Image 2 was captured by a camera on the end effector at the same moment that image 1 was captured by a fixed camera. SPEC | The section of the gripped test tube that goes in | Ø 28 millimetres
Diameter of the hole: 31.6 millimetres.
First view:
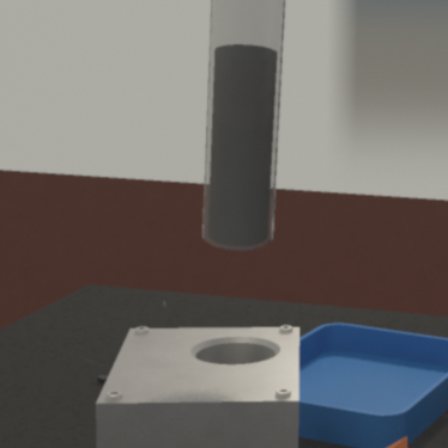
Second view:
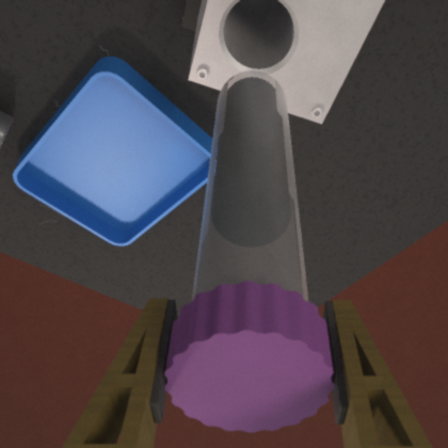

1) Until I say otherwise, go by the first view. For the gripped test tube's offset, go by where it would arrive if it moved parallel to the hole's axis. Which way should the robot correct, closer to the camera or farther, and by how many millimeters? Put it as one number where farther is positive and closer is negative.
-7.2 mm
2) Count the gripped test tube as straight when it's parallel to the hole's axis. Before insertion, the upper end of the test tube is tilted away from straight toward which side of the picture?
Right
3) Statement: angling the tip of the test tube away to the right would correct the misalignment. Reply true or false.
true
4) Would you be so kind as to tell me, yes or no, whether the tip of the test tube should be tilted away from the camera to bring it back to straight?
No
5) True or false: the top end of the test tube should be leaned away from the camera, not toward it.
True
